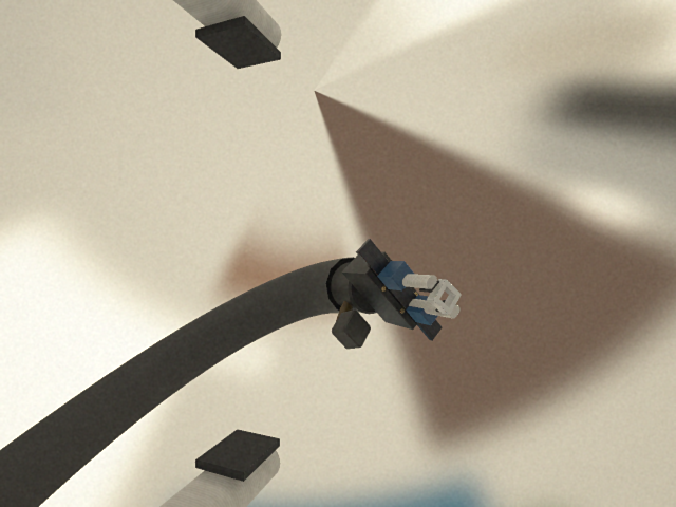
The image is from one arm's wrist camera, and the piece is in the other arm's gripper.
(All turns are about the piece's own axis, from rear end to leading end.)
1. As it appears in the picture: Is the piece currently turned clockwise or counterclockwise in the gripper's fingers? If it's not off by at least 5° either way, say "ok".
counterclockwise
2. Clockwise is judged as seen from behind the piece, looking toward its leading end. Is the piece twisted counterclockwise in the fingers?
no
